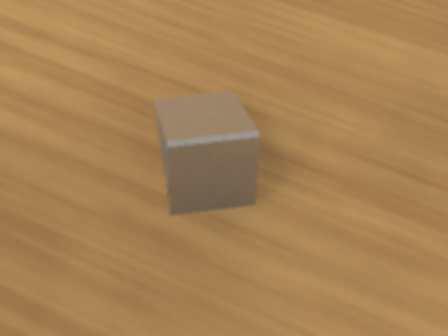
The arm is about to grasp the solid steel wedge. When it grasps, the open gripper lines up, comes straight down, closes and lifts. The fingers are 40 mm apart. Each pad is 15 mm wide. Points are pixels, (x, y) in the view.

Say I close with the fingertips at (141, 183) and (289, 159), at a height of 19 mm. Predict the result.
It's held firmly, and lifts cleanly.
